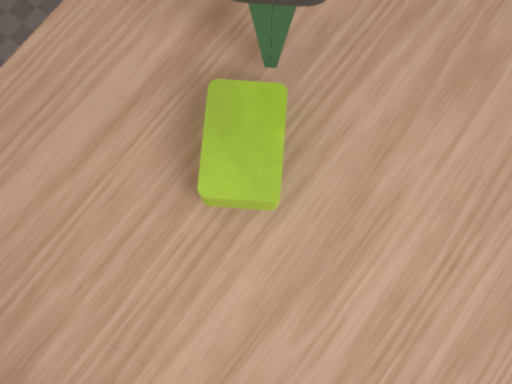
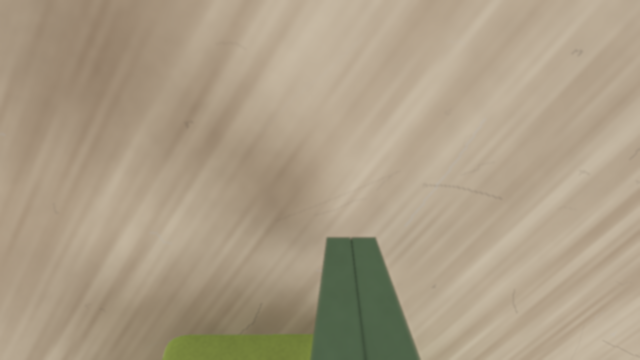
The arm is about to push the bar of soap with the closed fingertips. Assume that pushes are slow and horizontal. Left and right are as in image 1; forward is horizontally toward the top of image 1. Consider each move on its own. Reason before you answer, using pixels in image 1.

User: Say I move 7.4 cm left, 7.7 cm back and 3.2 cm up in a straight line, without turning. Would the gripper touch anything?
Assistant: Path of the gripper's tip: (271, 57) to (146, 151)
Height above the table: 0.8 cm to 4.0 cm
After 2.2 cm, a finger hits the bar of soap at (247, 81).
Answer: Yes

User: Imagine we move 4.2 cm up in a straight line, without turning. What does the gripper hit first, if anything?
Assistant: Path of the gripper's tip: (271, 57) to (272, 24)
Height above the table: 0.8 cm to 5.0 cm
Nothing is in the way.
Answer: Nothing
